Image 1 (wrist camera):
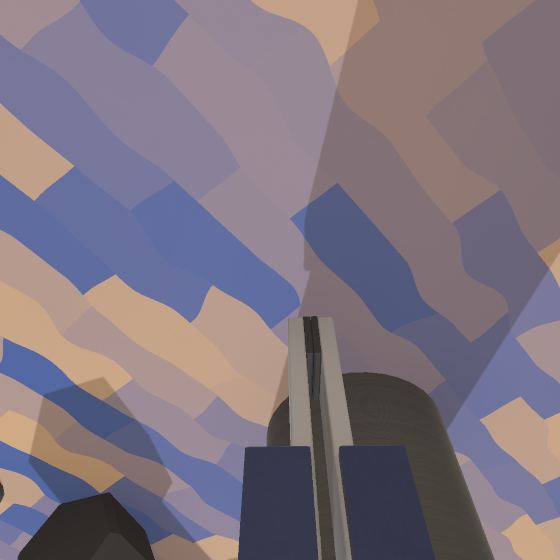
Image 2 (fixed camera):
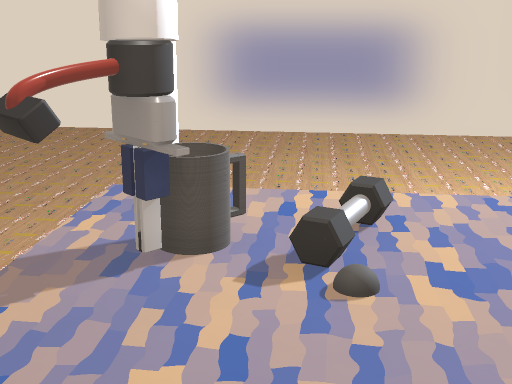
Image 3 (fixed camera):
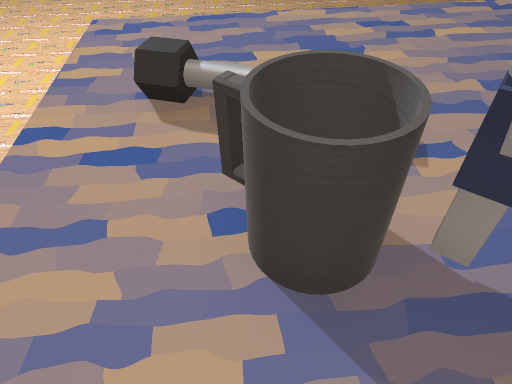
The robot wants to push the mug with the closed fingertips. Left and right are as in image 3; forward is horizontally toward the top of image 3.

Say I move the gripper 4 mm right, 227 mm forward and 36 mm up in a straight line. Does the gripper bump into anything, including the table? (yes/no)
no
